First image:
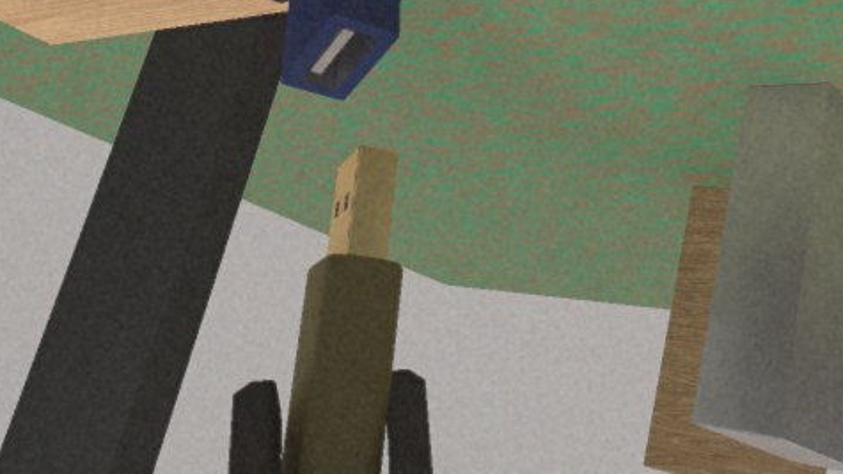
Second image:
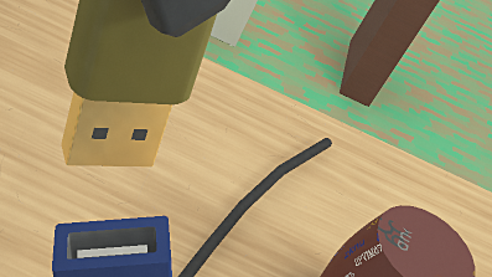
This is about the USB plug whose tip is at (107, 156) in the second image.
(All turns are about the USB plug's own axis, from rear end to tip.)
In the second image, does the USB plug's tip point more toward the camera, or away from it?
away

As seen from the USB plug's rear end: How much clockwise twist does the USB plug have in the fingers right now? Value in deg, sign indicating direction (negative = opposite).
14.0

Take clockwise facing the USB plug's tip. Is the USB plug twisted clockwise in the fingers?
no

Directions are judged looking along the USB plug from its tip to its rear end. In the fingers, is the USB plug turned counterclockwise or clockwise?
counterclockwise
